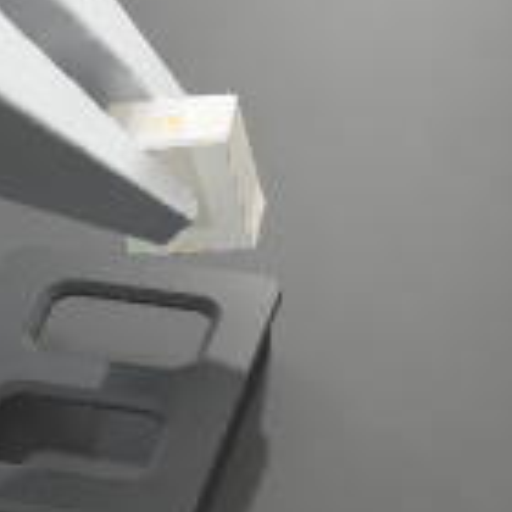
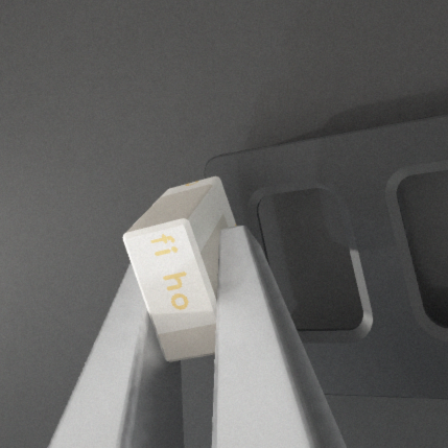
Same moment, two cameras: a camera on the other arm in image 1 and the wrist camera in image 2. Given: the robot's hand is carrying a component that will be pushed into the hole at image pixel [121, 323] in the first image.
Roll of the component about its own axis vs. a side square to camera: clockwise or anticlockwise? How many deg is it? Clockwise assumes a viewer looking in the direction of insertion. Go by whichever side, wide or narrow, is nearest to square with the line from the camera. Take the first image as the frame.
clockwise, 21 degrees

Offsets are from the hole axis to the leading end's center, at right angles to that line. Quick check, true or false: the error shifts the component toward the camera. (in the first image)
False

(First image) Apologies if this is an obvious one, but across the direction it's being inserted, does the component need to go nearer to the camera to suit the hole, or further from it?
nearer

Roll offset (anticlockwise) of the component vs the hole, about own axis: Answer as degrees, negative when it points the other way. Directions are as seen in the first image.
4

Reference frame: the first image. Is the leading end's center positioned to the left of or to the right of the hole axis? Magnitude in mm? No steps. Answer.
right, 14.4 mm

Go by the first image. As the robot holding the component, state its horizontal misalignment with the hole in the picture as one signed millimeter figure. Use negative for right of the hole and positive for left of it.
-14.4 mm

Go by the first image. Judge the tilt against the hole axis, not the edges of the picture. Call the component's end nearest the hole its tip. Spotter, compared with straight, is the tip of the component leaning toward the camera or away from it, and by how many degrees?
Away from the camera, 7°

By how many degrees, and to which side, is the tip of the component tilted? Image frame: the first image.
12° to the right
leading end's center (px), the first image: [197, 231]
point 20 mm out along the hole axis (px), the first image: [115, 228]
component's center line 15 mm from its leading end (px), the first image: [177, 166]
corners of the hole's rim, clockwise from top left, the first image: [58, 283], [215, 304], [188, 366], [25, 343]
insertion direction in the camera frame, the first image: [0.03, 0.72, 0.69]
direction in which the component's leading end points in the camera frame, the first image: [0.23, 0.61, 0.76]
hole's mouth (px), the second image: [306, 261]
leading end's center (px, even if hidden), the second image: [210, 233]
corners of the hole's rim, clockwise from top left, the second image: [251, 197], [333, 186], [366, 332], [279, 333]
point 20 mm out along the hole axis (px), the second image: [276, 295]
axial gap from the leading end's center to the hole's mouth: 10.8 mm
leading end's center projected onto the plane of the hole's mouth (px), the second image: [230, 221]
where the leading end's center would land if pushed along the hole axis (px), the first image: [199, 281]
